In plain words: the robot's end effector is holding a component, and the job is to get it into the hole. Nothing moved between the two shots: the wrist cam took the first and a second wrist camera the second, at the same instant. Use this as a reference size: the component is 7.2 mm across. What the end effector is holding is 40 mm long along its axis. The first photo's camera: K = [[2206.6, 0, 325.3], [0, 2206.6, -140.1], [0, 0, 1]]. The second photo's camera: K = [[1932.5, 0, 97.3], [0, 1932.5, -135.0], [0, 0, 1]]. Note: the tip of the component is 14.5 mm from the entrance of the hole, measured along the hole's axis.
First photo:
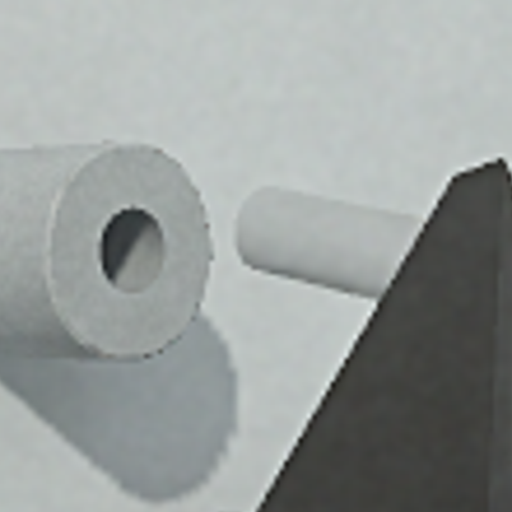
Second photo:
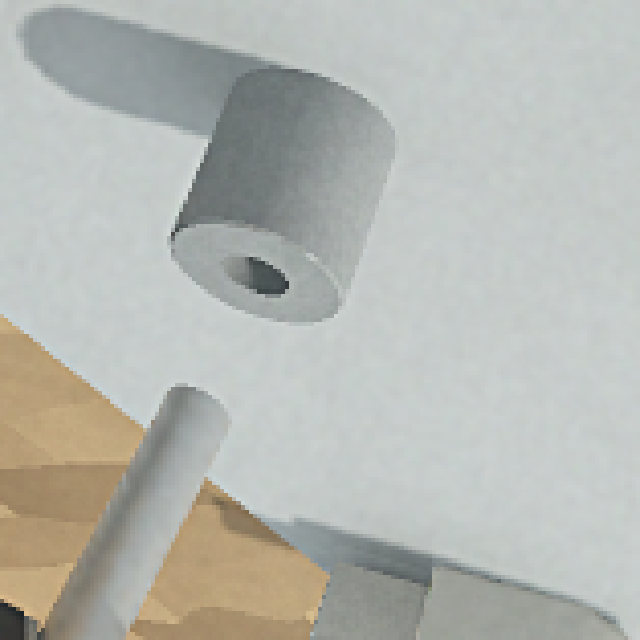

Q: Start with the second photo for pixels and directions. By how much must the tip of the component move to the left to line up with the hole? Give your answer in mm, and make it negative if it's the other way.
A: -0.5
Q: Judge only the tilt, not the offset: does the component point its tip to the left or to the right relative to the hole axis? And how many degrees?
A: Right, 6°
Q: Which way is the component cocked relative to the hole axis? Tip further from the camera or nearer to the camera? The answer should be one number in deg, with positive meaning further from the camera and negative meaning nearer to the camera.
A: 8
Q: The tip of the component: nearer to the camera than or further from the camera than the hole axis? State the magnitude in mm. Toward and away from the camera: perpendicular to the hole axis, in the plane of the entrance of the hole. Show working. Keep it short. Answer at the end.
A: The second photo: tip at (198, 409), hole at (254, 275)
The first photo: tip at (266, 228), hole at (132, 250)
Let g be the gap along the axis, d the offset away from the second photo's camera, and s the offset to the right in the second photo
s ≈ -0.5 mm
In the second photo it looks 14.4 mm out along the axis: 0.9 g + 0.44 d = 14.4
In the first photo it looks -1.7 mm across the axis (down is positive): -0.68 d - 0.74 s = -1.7
Solving: g = 14.5 mm, d = 3.0 mm
Answer: Further, 3.0 mm
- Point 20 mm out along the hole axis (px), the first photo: (289, 248)
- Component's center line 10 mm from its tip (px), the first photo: (347, 247)
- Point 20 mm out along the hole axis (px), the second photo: (188, 450)
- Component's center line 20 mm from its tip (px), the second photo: (111, 579)
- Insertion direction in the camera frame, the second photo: [0.37, -0.73, 0.57]
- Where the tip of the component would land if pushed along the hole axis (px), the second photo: (245, 285)
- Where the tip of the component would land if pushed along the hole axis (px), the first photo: (155, 230)
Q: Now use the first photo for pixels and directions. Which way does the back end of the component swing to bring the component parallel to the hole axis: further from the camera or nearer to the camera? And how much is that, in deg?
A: Further, 2°
